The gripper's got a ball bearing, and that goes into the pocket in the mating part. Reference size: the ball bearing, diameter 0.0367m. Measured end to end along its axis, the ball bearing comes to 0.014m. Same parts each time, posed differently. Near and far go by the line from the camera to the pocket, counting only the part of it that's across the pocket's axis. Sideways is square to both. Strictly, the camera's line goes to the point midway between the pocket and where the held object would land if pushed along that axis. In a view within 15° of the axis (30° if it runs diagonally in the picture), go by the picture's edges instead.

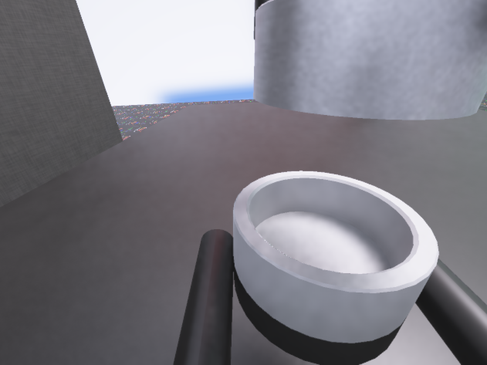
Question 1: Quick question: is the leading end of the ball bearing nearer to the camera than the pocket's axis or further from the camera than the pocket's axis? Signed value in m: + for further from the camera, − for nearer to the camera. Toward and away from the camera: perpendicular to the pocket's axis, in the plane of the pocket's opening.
0.0000
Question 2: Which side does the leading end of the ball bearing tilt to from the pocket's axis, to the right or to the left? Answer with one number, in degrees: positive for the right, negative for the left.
0
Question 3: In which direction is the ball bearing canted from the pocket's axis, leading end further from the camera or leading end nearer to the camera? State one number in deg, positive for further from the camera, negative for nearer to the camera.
0

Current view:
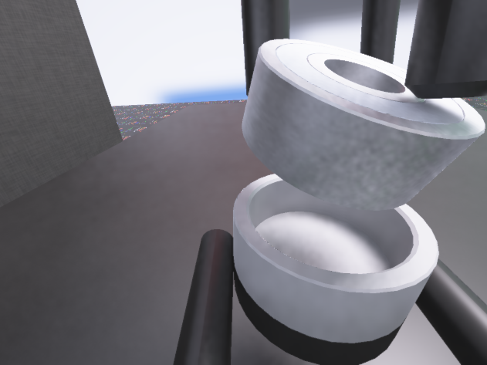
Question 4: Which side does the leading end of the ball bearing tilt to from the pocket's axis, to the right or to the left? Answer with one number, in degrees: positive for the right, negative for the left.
-16
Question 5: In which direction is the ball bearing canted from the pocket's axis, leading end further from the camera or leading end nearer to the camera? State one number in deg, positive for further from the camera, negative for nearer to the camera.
+11

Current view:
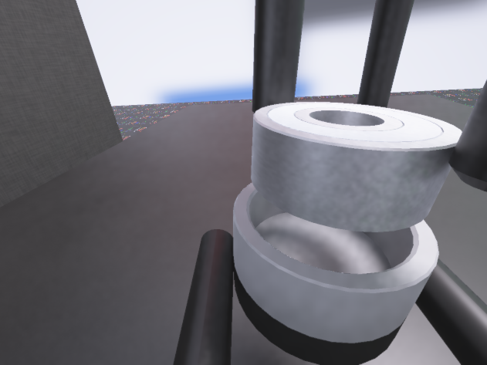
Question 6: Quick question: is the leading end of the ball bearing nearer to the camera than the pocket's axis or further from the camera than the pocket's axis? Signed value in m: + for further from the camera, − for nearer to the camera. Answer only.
0.0000
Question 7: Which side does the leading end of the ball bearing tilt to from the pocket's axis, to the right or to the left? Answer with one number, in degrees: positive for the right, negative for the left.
-1
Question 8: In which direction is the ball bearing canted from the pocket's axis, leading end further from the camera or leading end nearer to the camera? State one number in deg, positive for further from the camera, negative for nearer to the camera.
0

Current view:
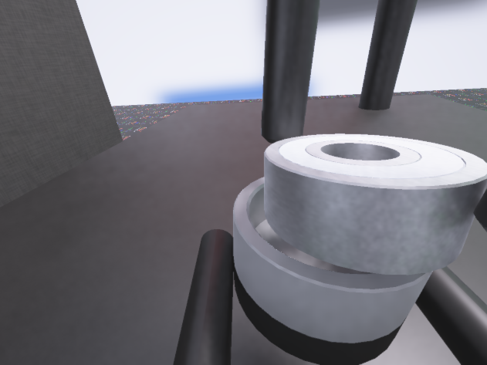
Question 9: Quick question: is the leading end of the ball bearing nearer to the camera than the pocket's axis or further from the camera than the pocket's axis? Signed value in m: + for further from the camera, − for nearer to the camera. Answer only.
-0.0033
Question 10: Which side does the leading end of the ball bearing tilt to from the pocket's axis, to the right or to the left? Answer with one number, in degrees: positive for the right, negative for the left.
+5
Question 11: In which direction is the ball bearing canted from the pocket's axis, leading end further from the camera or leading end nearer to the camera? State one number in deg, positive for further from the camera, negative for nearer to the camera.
-4

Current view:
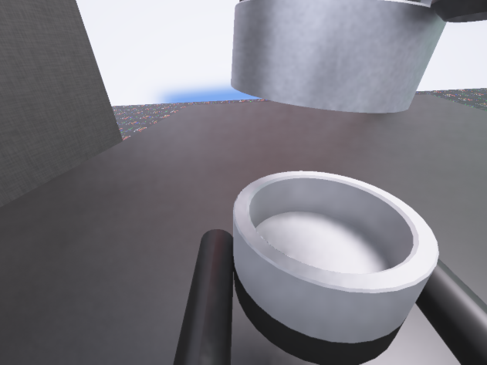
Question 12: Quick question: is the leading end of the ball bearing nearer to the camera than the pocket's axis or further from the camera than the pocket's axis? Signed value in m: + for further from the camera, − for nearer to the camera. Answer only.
+0.0055
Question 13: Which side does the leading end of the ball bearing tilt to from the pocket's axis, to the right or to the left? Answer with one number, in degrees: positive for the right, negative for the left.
-5
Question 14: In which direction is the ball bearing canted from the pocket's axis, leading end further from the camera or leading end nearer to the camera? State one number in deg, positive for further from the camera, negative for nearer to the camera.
+1

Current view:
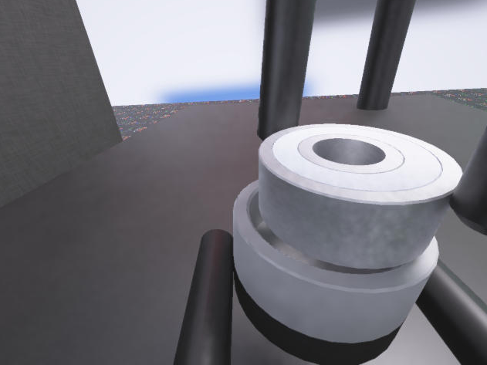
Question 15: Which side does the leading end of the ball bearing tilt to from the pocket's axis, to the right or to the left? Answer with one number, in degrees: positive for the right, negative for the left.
+1
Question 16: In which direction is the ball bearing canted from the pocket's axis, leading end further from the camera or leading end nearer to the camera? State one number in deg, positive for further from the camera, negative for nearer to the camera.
+4

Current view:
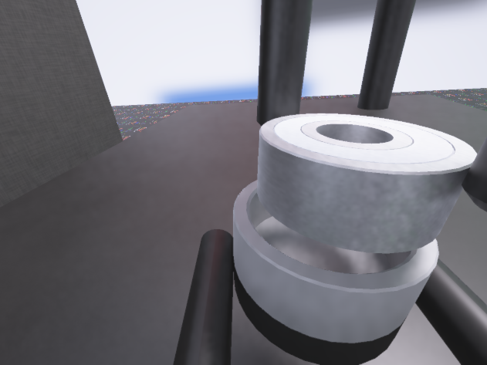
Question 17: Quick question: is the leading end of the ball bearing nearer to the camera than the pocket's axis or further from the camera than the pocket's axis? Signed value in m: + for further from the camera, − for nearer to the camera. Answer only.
-0.0013
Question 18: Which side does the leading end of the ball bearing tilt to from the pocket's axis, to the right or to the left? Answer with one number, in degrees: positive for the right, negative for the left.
0
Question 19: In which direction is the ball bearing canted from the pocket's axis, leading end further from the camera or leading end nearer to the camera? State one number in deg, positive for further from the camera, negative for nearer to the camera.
0

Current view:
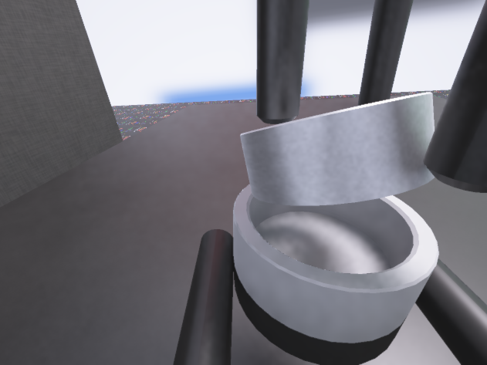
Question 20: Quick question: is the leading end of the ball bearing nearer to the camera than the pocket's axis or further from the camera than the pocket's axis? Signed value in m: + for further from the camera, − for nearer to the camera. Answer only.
0.0000
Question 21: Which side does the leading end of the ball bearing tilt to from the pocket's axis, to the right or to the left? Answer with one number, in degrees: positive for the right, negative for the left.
+18
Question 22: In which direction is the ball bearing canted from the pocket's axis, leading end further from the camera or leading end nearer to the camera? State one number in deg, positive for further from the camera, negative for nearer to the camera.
-11
